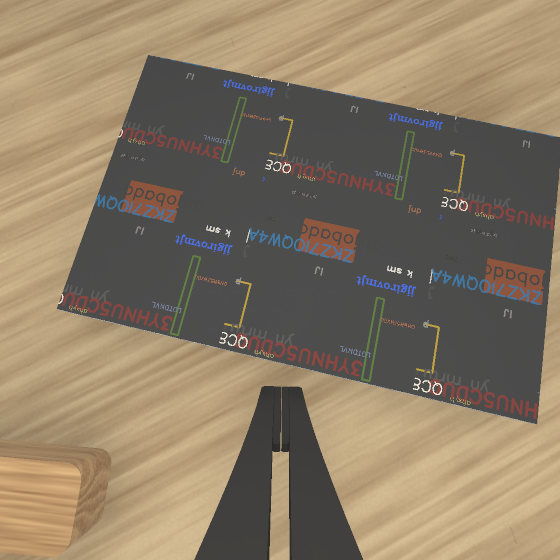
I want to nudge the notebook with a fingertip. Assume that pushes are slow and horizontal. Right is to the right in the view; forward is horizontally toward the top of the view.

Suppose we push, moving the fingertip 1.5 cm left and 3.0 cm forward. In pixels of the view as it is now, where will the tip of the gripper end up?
[236, 295]

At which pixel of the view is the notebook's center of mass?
[319, 226]

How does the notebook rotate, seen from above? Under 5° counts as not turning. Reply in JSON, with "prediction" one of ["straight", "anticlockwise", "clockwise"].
{"prediction": "clockwise"}

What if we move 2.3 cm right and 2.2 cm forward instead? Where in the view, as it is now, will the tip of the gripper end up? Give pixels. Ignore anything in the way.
[353, 318]
